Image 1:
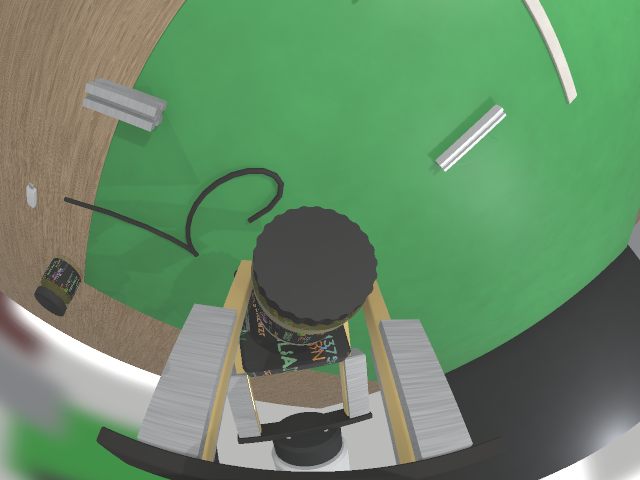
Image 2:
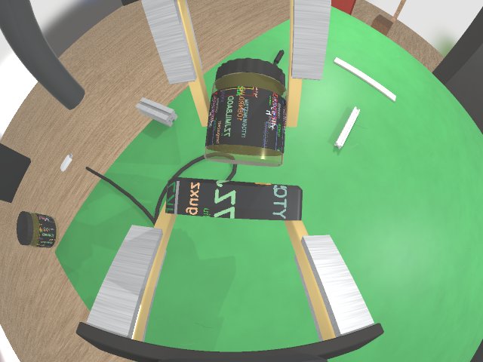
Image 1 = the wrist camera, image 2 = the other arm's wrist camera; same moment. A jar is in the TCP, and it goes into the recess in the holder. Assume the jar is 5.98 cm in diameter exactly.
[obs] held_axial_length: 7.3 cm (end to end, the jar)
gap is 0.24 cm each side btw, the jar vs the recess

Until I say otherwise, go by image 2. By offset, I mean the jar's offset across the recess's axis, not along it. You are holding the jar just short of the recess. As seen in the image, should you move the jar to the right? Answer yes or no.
No
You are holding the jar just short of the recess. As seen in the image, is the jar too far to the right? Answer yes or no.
Yes
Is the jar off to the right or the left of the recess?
It's off to the right.
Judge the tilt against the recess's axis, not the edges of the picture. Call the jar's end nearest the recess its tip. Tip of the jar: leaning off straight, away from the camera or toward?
Away
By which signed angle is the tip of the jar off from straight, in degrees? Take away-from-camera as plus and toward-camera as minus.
+10°
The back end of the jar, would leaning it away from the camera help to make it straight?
Yes
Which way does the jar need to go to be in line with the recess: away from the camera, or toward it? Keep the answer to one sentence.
It needs to go away from the camera.
